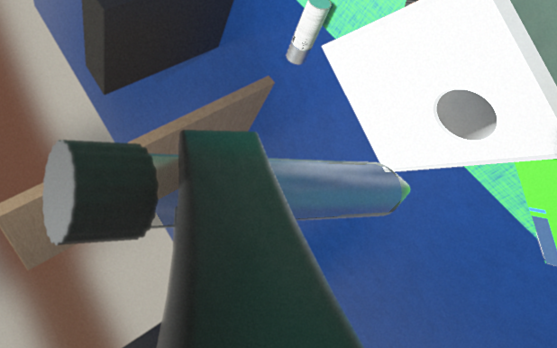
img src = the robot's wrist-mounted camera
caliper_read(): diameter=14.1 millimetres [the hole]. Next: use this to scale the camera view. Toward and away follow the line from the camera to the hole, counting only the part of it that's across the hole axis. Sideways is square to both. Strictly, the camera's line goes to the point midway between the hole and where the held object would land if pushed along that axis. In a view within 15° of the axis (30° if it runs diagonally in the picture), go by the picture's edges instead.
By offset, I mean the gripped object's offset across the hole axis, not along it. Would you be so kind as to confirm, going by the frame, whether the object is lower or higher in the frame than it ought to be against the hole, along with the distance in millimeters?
Lower, 4.8 mm
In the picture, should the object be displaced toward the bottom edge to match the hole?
No
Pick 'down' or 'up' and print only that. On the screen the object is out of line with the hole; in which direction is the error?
down
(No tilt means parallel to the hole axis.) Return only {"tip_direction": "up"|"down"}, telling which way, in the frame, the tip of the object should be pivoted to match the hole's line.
{"tip_direction": "up"}
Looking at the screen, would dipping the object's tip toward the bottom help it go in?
No
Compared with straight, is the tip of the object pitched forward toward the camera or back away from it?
The tip is pitched back away from the camera.
